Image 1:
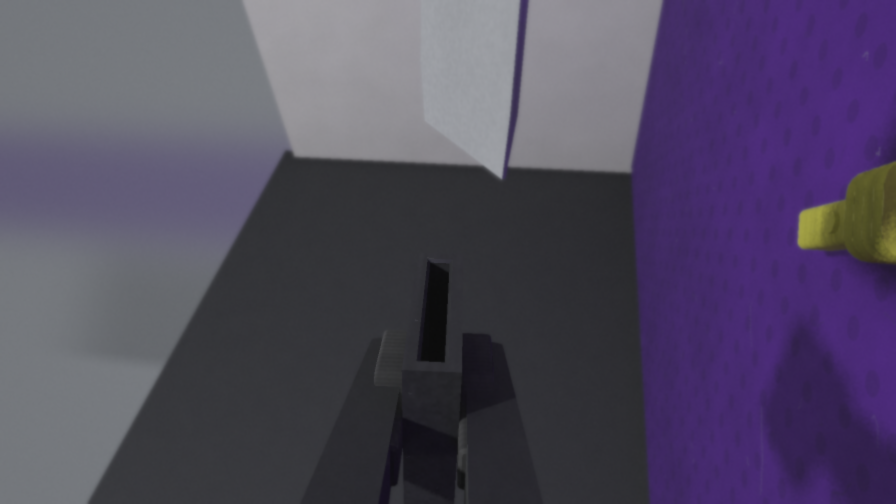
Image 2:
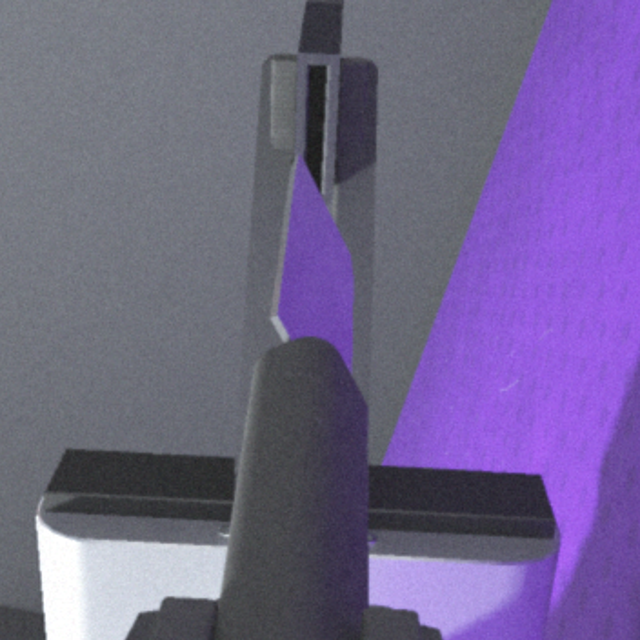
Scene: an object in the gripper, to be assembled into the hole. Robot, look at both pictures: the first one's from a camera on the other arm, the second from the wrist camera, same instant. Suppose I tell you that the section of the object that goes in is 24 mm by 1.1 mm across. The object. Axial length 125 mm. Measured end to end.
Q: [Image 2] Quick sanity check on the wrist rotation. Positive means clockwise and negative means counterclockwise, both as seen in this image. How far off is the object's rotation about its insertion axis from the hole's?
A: -28°

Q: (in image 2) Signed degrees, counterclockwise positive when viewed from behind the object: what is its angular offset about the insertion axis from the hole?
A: +28

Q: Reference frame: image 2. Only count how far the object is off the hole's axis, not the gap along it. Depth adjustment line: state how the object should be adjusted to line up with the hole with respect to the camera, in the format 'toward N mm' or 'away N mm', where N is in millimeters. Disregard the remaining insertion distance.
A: toward 3.1 mm

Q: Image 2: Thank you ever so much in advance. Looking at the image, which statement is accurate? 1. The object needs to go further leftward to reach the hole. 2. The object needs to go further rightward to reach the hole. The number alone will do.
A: 1

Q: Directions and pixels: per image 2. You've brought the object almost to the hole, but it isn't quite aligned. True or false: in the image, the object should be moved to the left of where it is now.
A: True

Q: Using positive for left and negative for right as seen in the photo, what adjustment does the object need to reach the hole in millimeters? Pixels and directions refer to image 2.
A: +2.9 mm
